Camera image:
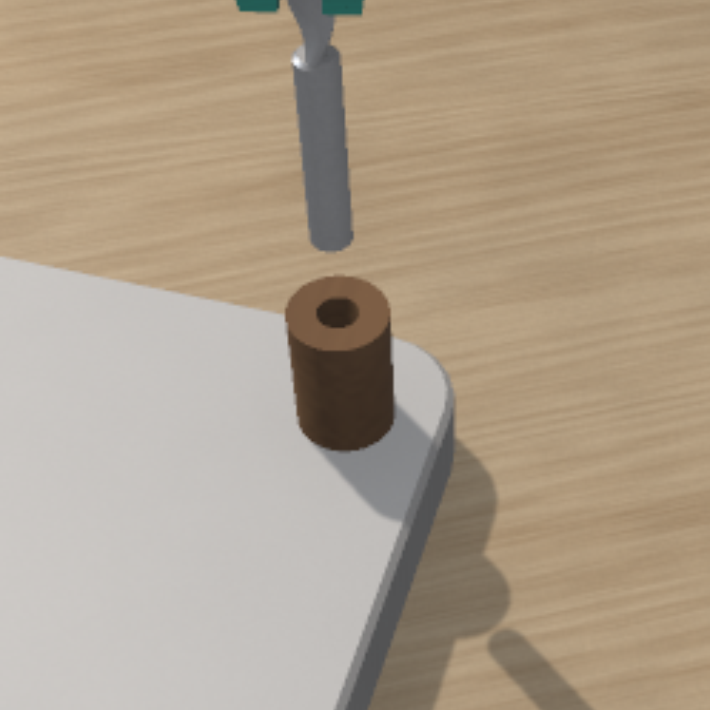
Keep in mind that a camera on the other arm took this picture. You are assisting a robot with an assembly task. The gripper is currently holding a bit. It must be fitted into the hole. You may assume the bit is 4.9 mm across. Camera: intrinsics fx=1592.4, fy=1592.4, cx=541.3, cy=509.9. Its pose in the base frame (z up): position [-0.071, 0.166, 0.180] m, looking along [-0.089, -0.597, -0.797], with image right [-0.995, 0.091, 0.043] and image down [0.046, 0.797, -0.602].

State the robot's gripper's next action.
It's lined up and straight, so push it straight in.
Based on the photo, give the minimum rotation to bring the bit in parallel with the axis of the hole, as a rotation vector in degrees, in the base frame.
[0, 0, 0]
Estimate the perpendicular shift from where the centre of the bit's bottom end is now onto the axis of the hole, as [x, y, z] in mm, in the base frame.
[0.0, 0.0, 0.0]
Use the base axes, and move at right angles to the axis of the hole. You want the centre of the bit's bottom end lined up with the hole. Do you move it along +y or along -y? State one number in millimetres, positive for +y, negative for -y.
0.0
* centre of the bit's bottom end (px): (331, 240)
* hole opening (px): (337, 312)
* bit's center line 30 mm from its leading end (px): (312, 16)
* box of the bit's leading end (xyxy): [314, 228, 349, 252]
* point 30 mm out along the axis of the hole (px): (320, 111)
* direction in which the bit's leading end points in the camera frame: [-0.04, 0.60, 0.80]
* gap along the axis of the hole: 11.7 mm
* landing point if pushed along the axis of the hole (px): (337, 312)
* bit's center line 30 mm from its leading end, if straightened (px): (312, 16)
